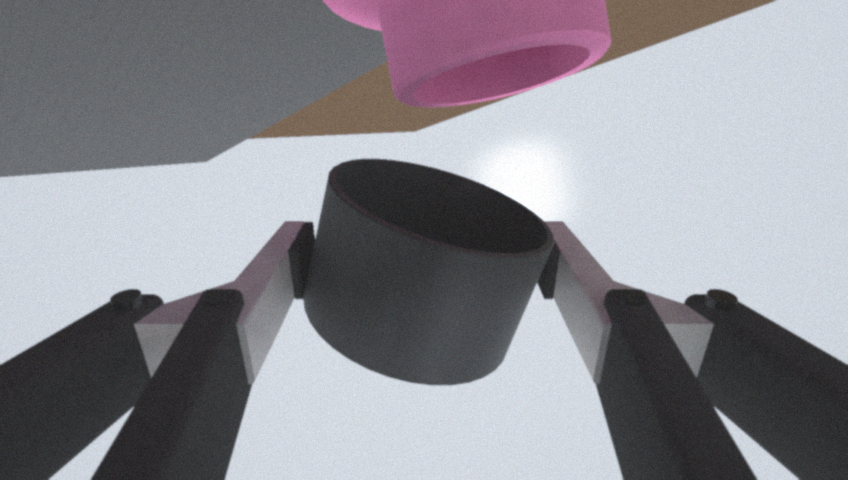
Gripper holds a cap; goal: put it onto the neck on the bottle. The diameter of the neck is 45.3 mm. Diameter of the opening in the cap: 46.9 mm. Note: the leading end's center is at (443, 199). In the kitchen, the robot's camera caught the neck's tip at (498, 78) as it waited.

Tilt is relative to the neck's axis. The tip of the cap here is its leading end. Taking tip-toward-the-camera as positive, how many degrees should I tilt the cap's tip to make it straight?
-18 degrees

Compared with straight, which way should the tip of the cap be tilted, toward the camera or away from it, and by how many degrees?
Away from the camera, 18°

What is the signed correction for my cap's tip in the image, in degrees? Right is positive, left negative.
-28°

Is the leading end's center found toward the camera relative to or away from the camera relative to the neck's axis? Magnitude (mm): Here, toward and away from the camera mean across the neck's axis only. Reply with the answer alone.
Toward, 2.1 mm

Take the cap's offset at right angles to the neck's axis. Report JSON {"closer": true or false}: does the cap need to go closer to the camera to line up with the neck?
{"closer": false}

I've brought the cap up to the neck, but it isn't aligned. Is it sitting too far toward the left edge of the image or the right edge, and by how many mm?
The left edge, 16.3 mm

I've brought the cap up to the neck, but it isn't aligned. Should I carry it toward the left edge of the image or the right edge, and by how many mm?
The right edge, 16.3 mm
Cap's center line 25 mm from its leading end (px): (413, 295)
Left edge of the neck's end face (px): (400, 101)
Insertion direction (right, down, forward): [-0.19, -0.98, -0.08]
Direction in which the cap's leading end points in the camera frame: [0.27, -0.88, -0.39]
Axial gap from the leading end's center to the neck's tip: 23.0 mm
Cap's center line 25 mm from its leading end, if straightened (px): (464, 311)
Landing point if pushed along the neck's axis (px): (423, 93)
